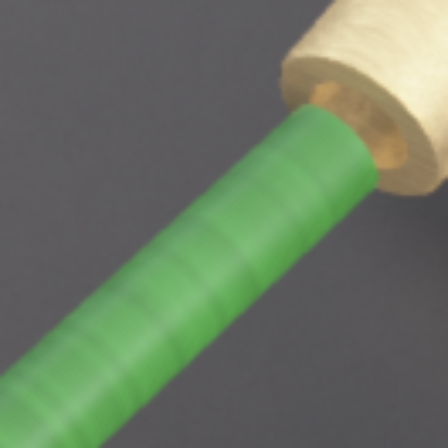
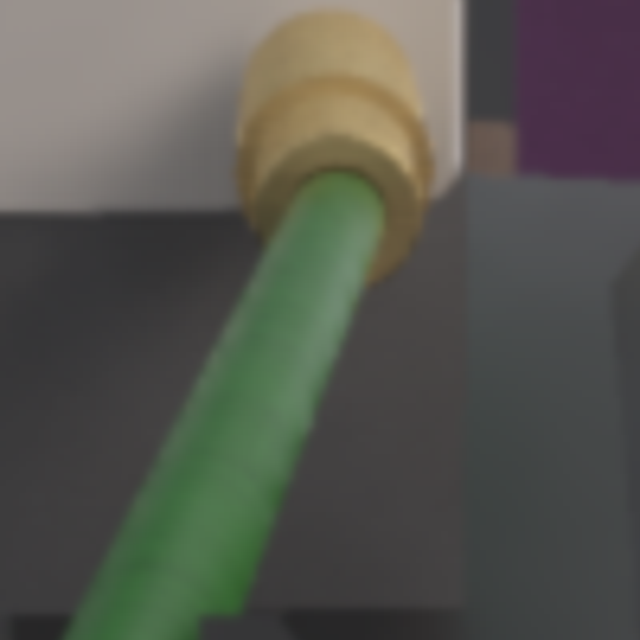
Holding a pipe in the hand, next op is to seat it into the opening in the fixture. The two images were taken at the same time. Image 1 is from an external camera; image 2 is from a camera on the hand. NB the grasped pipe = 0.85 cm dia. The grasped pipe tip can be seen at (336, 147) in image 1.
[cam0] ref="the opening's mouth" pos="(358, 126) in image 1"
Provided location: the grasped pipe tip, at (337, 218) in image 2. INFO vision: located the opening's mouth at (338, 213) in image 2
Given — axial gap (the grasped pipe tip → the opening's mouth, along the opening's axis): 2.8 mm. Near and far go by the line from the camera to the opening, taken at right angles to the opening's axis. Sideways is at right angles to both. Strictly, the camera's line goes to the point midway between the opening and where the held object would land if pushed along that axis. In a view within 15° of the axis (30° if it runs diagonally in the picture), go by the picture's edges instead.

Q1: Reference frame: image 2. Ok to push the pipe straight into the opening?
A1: Not yet. Tilt the pipe's rear end 7.5° right, pivoting on its tip. Then slide it straight in.
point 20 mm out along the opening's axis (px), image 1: (206, 306)
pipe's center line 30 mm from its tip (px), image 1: (59, 403)
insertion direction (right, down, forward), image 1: [0.53, -0.66, 0.53]
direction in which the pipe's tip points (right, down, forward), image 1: [0.63, -0.61, 0.47]
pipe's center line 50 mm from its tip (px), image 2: (261, 387)
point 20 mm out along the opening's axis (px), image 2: (342, 269)
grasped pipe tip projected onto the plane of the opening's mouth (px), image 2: (336, 210)
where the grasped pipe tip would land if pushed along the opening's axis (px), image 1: (357, 123)
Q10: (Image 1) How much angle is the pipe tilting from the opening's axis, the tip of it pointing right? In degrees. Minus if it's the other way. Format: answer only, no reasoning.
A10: 6.5
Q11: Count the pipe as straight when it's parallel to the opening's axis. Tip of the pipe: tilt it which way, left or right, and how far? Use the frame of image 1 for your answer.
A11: 6.5° to the left
